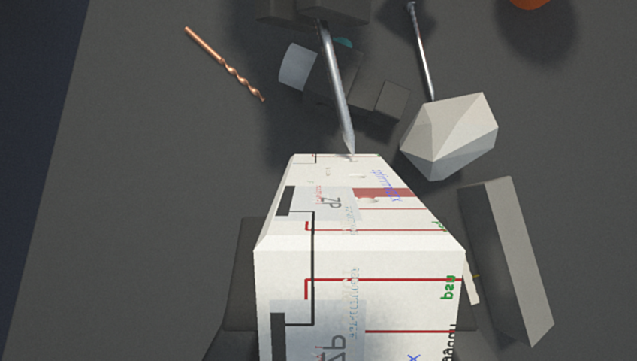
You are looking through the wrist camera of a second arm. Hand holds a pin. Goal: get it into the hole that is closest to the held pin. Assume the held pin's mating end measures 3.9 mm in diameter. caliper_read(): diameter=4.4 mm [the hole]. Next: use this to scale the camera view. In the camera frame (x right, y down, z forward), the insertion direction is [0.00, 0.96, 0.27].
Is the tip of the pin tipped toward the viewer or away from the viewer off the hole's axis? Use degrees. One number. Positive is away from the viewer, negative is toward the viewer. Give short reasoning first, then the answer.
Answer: If it were straight, the pin would be seen about 79° from end-on
It's seen about 90° from end-on
Its tail end leans 90 - 79 = 11° away from the viewer, so its tip points toward the viewer
So: -11

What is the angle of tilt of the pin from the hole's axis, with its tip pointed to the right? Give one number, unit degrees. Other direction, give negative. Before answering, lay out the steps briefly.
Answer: Tip at (353,155)
30 mm back along its center line: (331,64)
If it were straight, that would be at (356,57)
The difference has a component of 25.4 px to the left
At about 3.23 px/mm, that's 25.4 / 3.23 = 7.9 mm
Its tail end leans asin(7.9 / 30) = 15° that way, so its tip points to the right
So: 15

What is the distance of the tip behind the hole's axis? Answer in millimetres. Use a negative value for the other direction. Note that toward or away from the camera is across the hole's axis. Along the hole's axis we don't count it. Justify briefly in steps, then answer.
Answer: Tip at (353,155), hole at (350,160)
Gap along the axis ≈ 1.8 mm
Pushed straight in, it lands at (353,161)
Its miss has a component of 0.3 px toward the viewer
Scale that way ≈ 0.65 px/mm
Offset = 0.3 / 0.65 = 0.5 mm
So: -0.5

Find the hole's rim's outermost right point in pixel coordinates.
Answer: (357,160)

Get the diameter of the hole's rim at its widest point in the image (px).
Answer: 14

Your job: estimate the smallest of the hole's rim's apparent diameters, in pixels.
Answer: 3

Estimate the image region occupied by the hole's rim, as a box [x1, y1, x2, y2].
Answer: [343, 159, 357, 162]

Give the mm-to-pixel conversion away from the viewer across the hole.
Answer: 0.6

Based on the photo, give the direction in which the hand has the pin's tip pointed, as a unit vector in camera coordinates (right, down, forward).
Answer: [0.24, 0.97, 0.05]

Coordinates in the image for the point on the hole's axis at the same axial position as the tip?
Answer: (350,155)
